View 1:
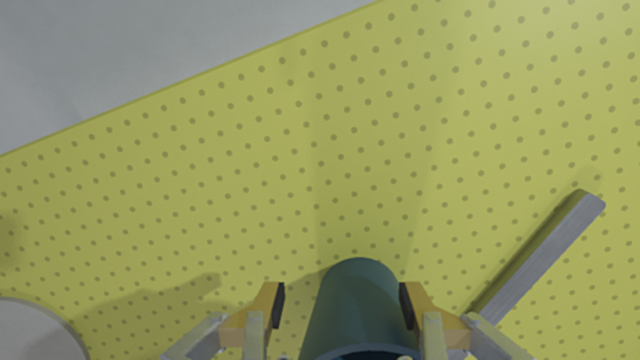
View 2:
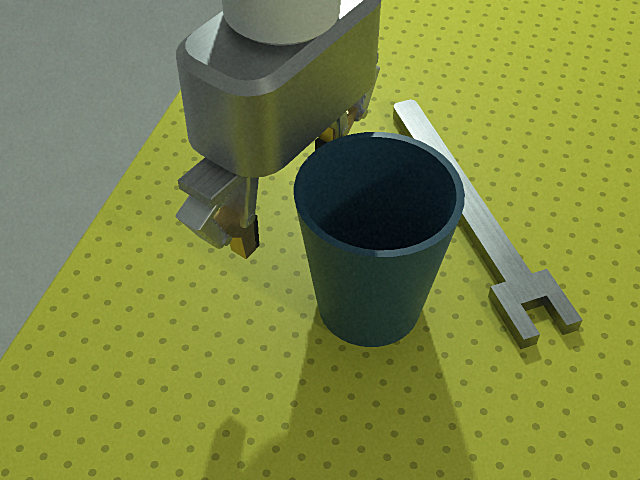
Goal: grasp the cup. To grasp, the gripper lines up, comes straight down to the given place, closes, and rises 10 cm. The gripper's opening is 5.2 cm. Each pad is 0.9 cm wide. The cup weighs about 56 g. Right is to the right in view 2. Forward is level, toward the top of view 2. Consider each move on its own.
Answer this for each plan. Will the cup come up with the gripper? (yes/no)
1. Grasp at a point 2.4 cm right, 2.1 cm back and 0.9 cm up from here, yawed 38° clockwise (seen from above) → yes
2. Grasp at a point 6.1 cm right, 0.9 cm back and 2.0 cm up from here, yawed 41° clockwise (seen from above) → yes
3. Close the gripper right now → no
